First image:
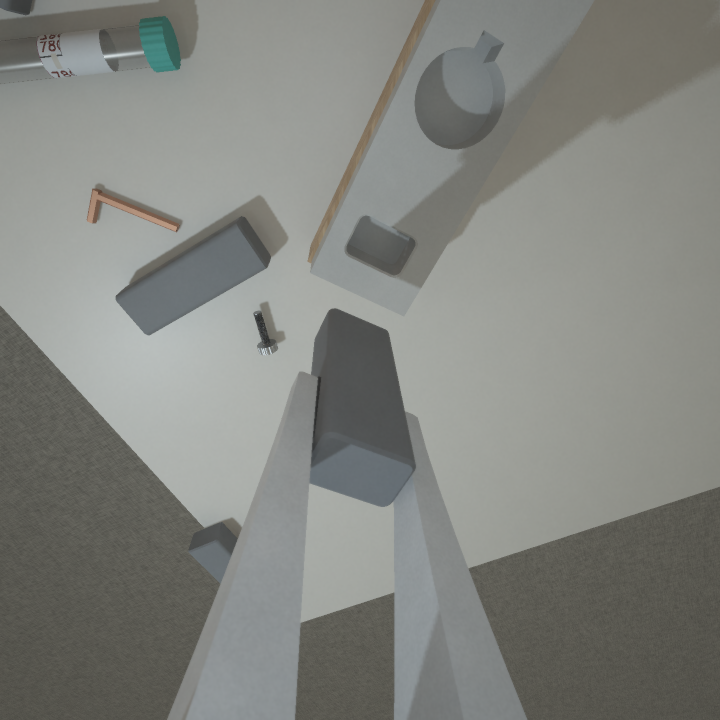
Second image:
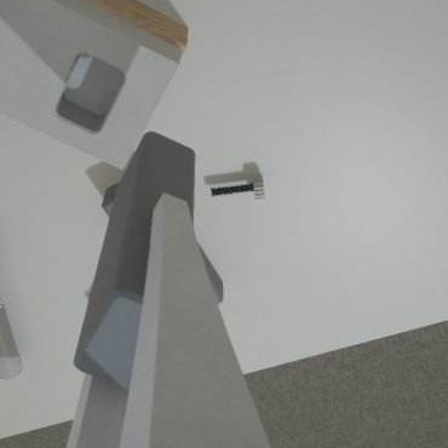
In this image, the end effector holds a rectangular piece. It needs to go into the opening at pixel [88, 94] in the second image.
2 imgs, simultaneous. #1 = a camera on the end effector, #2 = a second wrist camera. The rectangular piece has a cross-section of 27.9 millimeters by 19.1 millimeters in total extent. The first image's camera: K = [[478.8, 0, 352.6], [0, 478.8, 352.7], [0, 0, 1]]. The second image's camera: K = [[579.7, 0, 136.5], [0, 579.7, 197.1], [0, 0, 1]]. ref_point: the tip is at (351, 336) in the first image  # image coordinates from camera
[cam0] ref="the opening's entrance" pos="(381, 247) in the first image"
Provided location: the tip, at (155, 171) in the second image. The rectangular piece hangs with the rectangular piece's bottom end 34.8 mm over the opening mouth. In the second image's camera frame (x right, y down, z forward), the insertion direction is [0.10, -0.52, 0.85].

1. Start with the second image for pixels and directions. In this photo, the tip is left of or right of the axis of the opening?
right
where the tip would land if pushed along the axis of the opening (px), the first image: (350, 304)
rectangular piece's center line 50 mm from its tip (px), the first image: (355, 404)
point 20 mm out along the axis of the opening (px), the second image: (79, 114)
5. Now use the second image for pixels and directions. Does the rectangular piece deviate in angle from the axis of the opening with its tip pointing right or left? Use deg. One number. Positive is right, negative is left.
0
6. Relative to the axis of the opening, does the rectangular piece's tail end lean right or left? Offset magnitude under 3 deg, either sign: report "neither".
neither
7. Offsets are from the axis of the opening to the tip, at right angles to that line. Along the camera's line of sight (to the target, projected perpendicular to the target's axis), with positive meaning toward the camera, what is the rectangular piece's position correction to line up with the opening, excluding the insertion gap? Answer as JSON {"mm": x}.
{"mm": 5.4}
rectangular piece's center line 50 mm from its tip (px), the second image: (142, 259)
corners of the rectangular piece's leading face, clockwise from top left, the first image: (332, 308), (387, 331), (370, 363), (315, 341)
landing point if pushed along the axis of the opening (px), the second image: (161, 129)
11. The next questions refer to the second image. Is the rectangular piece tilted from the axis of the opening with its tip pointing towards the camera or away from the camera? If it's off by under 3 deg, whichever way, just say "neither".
neither
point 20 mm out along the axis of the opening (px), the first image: (384, 260)
